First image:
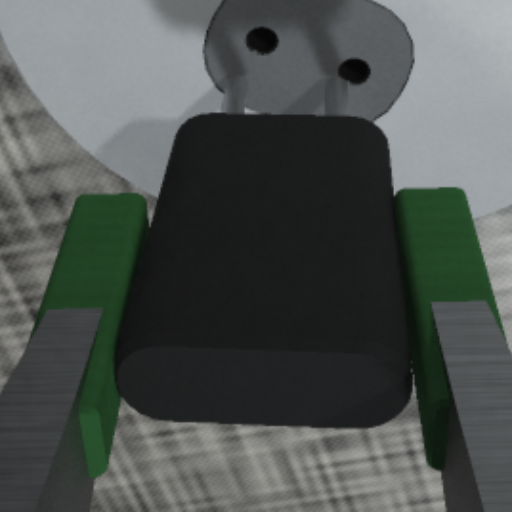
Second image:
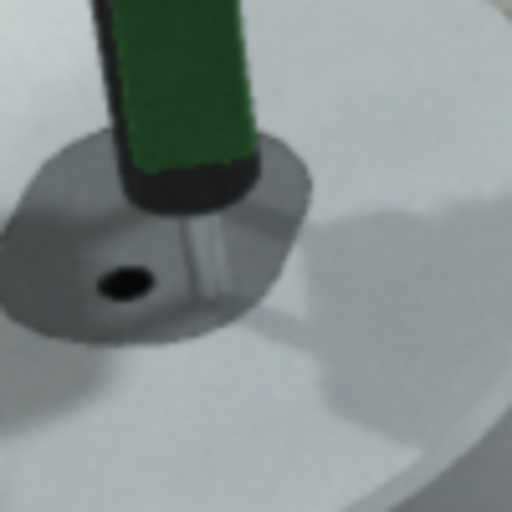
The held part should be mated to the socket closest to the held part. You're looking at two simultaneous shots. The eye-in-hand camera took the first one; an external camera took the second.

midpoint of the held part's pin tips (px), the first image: [287, 83]
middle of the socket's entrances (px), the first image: [308, 56]
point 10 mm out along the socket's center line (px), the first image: [308, 91]
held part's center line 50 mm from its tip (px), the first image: [264, 342]
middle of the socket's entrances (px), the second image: [151, 229]
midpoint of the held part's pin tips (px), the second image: [199, 233]
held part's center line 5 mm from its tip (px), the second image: [193, 197]
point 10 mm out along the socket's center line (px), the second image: [140, 155]
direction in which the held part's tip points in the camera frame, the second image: [0.08, 0.79, 0.61]
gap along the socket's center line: 1.7 mm
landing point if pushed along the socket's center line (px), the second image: [201, 245]
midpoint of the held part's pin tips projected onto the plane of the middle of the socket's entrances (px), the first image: [287, 78]
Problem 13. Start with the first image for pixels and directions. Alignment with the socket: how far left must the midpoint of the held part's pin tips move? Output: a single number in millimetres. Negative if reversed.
-4.0
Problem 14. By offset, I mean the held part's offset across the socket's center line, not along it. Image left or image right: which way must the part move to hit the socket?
Image right
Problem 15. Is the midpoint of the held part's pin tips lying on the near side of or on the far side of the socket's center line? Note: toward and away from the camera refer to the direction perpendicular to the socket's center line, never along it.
far side
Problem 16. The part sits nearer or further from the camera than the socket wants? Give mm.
Further, 5.1 mm.
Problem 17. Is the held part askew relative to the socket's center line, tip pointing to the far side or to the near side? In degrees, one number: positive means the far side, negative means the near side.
1
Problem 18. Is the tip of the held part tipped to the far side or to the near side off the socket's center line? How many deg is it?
far side, 1°
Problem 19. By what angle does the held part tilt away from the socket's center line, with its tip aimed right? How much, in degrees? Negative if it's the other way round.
2
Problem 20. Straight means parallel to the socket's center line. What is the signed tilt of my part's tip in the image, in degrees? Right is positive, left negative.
2°
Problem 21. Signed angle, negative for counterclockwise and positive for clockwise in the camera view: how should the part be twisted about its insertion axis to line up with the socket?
22°
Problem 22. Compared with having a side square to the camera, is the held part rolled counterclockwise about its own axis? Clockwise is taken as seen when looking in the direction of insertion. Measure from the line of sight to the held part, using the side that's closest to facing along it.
yes
